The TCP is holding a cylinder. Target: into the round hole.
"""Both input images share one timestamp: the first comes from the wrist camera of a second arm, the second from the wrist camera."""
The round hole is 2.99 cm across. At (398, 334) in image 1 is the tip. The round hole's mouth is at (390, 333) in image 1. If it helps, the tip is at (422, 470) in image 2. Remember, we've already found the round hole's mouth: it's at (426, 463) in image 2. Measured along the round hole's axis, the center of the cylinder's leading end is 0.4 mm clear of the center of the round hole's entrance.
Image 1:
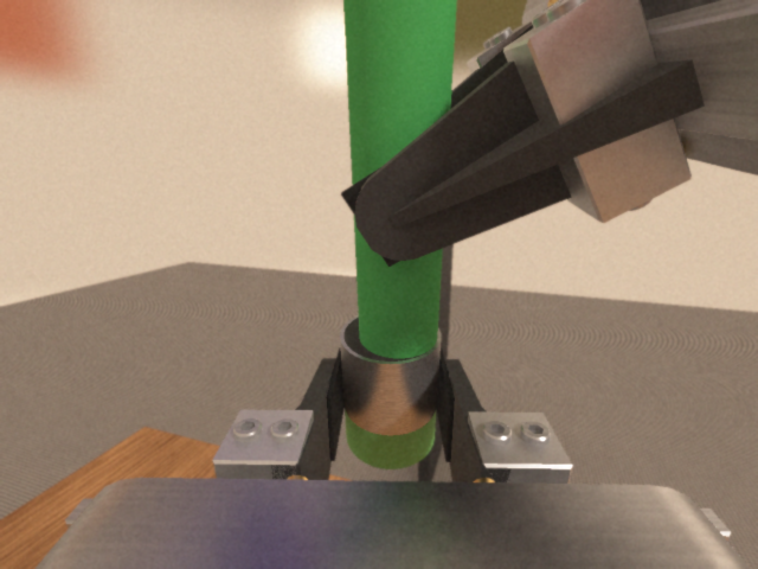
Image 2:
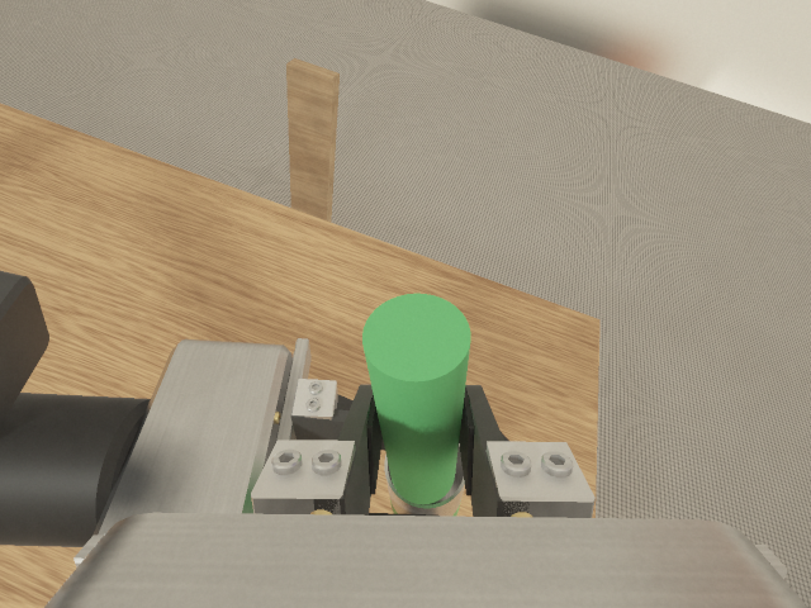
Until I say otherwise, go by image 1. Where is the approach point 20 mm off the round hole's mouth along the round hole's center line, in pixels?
(390, 276)
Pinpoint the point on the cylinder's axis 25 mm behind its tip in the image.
(398, 262)
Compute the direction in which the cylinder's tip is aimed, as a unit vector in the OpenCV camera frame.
[0.02, 0.89, 0.45]
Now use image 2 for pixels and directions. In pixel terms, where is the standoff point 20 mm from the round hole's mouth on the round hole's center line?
(426, 443)
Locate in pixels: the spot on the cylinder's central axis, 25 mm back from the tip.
(421, 444)
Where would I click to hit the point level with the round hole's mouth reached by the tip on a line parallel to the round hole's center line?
(422, 470)
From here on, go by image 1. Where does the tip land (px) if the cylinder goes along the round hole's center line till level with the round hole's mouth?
(398, 335)
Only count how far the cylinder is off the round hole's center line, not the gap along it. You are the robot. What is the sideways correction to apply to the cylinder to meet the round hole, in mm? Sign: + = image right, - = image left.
-3 mm
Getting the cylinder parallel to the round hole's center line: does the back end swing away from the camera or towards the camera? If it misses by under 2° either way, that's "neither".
neither
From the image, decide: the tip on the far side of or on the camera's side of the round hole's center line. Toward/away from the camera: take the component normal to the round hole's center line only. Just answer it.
Camera's side
